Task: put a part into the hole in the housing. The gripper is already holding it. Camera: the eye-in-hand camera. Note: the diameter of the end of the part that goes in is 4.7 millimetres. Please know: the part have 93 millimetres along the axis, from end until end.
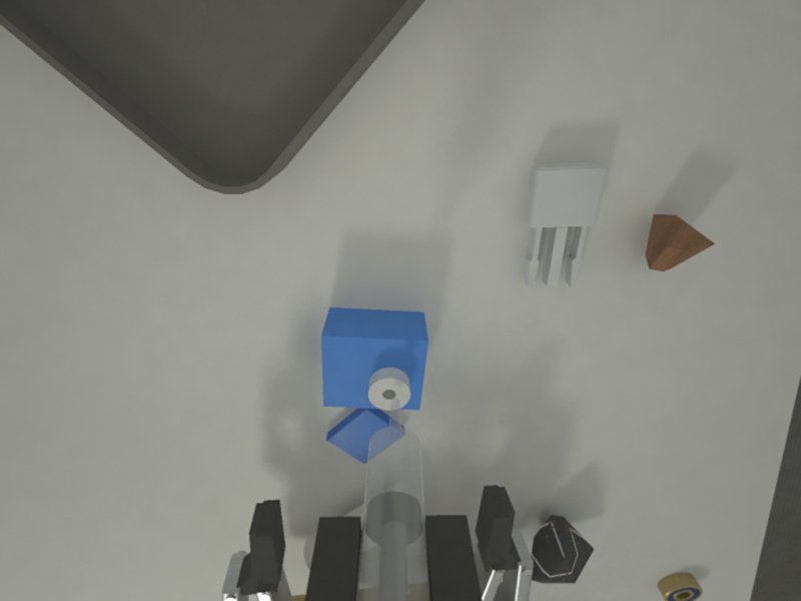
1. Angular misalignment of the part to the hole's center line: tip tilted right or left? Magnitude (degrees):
0.9° right
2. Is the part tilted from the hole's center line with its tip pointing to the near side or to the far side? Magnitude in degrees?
2.3° to the far side
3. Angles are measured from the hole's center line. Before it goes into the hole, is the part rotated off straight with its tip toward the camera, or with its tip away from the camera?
It's rotated with its tip away from the camera.
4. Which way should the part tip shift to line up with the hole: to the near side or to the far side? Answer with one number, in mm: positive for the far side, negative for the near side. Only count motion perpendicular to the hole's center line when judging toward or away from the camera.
0
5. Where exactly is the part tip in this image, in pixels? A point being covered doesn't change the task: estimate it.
[395, 401]
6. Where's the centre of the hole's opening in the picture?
[389, 394]
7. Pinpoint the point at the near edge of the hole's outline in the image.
[389, 389]
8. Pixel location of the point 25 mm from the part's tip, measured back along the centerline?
[394, 450]
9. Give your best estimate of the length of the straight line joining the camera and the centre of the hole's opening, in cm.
16.5 cm
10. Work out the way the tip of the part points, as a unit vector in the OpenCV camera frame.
[0.00, -0.44, 0.90]
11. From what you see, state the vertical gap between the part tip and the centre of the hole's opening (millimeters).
4
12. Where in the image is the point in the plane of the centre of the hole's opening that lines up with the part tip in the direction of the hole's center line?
[395, 394]
